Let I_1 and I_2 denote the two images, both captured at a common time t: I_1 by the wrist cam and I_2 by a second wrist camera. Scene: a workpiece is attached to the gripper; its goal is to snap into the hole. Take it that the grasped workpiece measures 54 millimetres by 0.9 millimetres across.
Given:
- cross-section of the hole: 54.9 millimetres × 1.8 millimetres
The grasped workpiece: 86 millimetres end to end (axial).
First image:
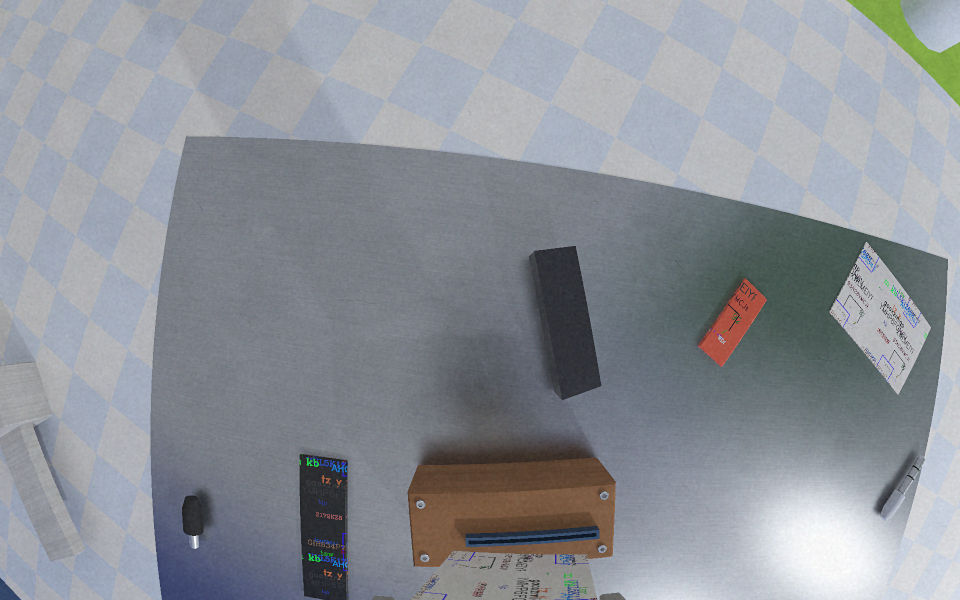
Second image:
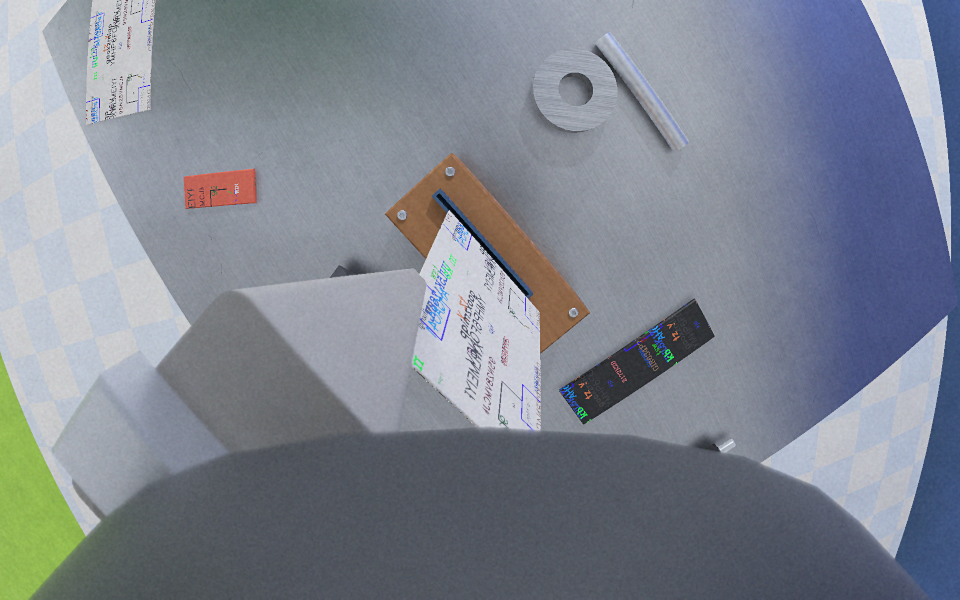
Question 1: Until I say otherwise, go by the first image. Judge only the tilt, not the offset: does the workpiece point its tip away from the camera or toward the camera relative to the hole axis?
away
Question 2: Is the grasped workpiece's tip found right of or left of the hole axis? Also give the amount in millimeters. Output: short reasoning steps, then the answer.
Tip at [519, 554], hole at [533, 539]
Gap along the axis ≈ 12.8 mm
Pushed straight in, it lands at [517, 541]
Its miss has a component of 16.1 px left
Scale that way ≈ 2.36 px/mm
Offset = 16.1 / 2.36 = 6.8 mm
So: left, 6.8 mm
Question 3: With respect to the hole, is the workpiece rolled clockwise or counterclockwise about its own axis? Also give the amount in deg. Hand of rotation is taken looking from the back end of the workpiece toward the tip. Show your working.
Across its tip, its midline runs from [456, 551] to [583, 555]
Matched to the hole, that would run from [456, 553] to [583, 553]
So it's rolled about 2° clockwise
So: clockwise, 2°
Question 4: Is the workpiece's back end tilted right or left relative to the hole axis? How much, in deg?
left, 6°
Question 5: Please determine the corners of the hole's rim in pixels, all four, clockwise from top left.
[469, 540], [595, 532], [595, 536], [469, 544]
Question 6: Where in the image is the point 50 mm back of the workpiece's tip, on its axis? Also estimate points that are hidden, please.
[507, 594]
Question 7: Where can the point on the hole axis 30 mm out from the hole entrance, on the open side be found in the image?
[541, 574]
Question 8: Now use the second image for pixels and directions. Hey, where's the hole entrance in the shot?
[483, 245]
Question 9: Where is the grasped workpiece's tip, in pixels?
[495, 263]
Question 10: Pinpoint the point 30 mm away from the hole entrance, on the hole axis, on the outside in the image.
[482, 258]
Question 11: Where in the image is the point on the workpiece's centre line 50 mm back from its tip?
[484, 336]
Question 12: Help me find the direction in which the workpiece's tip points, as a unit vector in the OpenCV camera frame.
[0.09, -0.49, 0.87]
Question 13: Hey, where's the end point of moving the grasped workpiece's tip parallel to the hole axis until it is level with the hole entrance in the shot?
[495, 258]
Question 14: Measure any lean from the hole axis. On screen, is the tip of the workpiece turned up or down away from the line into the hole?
up
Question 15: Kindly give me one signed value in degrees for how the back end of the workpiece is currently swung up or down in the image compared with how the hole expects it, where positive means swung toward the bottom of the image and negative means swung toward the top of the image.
+15°
